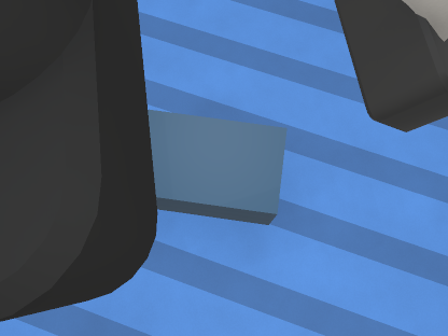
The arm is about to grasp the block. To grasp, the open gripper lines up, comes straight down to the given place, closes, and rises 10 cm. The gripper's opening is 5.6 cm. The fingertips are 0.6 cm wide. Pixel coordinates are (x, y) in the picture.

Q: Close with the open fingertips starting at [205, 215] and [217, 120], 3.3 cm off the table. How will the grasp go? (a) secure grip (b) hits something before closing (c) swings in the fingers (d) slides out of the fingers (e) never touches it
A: a
